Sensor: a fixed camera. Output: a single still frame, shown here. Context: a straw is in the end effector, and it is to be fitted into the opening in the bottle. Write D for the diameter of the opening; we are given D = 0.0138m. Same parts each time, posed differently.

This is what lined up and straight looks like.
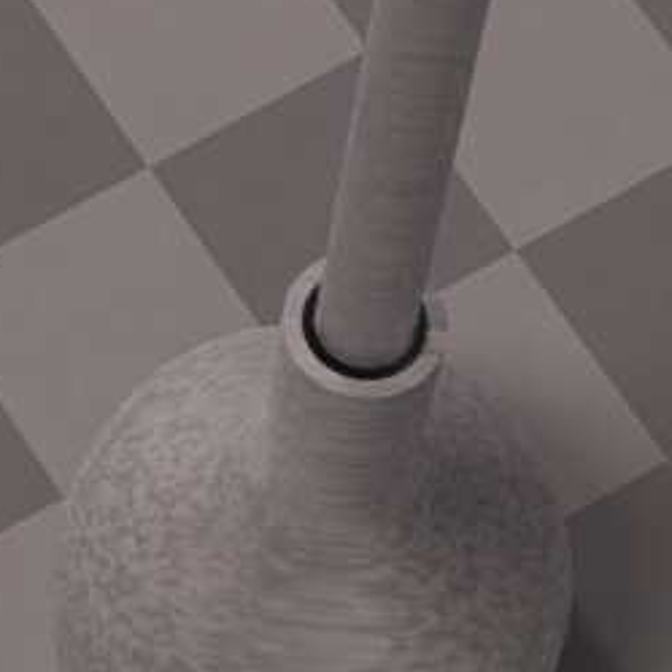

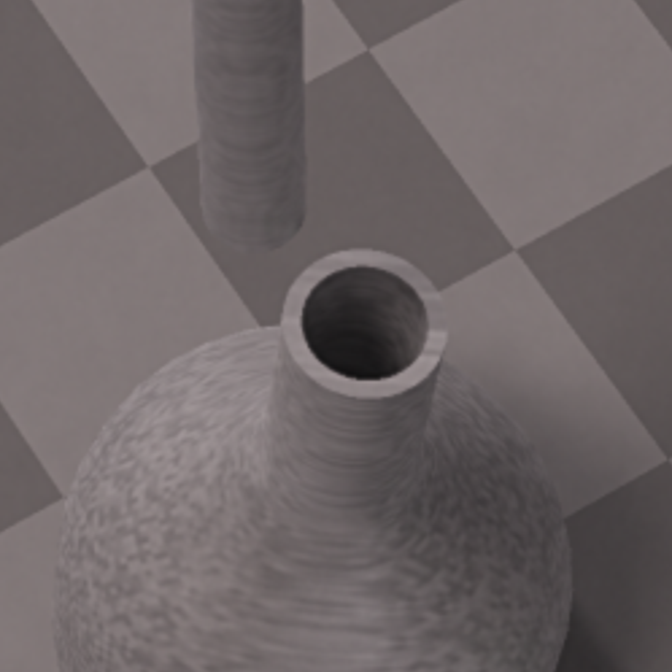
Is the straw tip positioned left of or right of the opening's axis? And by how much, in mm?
left, 13.8 mm

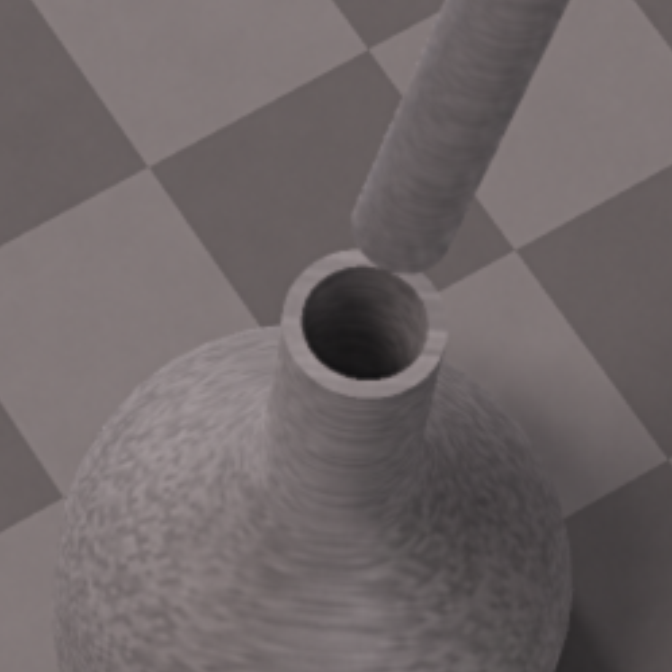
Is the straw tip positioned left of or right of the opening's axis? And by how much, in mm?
right, 1.8 mm
